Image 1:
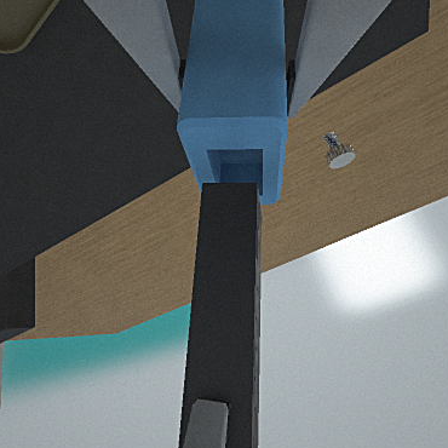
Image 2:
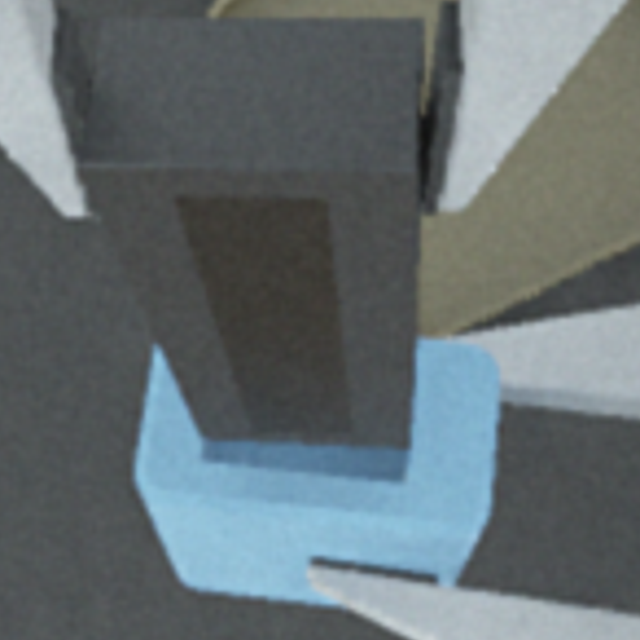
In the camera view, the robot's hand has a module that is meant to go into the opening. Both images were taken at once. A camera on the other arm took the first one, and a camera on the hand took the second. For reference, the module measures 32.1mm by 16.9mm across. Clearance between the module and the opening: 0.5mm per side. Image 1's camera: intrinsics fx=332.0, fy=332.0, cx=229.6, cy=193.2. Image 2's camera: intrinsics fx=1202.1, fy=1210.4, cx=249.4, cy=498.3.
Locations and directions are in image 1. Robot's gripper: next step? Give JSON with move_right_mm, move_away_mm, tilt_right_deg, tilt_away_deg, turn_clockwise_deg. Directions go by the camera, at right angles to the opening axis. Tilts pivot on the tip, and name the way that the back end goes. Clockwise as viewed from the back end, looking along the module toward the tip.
{"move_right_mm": 0.4, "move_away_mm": 0.0, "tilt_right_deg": 0, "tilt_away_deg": -4, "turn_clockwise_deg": 2}

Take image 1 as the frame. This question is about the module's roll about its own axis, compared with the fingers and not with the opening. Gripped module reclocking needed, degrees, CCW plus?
+5.1°

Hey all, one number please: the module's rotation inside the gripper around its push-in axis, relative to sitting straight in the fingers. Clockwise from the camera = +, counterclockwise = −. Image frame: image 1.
5.1°
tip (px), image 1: (235, 201)
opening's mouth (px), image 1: (237, 175)
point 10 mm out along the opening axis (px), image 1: (236, 200)
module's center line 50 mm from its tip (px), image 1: (227, 361)
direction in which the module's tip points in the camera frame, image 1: [0.05, -0.93, 0.37]
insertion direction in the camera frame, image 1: [0.05, -0.90, 0.44]
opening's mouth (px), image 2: (309, 419)
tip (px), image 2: (309, 393)
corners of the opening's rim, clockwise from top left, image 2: (215, 358), (417, 378), (406, 484), (199, 461)
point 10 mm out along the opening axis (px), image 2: (308, 396)
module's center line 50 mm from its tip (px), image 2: (276, 221)
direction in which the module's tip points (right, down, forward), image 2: [0.12, 0.31, 0.94]
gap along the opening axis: 10 mm
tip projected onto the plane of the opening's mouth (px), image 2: (309, 417)
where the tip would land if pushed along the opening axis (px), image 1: (236, 175)
